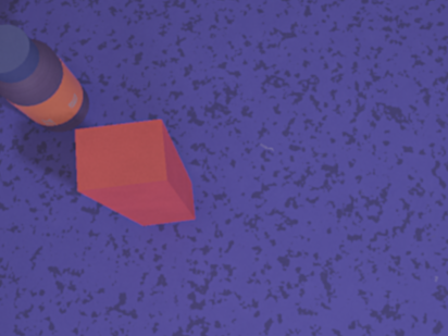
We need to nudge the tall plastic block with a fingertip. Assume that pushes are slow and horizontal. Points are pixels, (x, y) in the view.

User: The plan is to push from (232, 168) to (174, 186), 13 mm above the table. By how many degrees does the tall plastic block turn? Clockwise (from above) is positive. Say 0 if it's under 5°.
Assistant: -26
